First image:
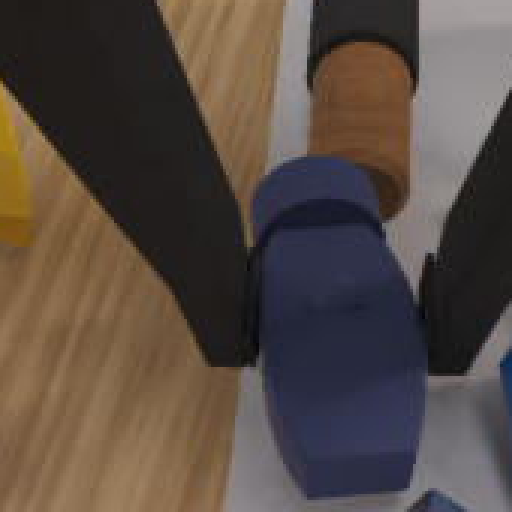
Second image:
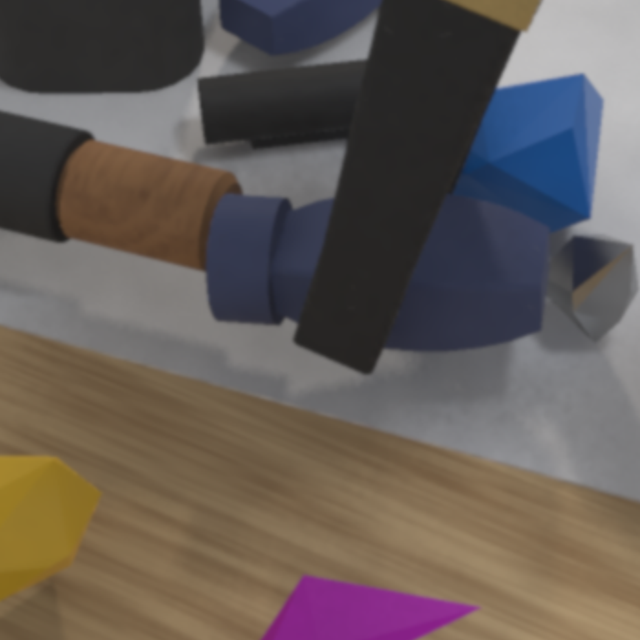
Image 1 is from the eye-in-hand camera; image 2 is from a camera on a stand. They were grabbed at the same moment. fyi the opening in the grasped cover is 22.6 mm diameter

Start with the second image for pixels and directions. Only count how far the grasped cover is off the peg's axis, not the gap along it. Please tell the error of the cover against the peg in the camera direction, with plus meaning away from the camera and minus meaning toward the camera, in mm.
-6 mm

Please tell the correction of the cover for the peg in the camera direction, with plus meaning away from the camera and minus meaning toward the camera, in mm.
+6 mm

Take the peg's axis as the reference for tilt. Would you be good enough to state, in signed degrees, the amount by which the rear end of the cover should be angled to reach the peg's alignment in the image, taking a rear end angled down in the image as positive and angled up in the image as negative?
+10°

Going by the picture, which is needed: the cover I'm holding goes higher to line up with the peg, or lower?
higher

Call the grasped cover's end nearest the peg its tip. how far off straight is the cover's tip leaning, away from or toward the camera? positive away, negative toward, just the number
-4°

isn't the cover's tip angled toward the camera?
yes

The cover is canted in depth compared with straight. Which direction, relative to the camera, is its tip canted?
Toward the camera
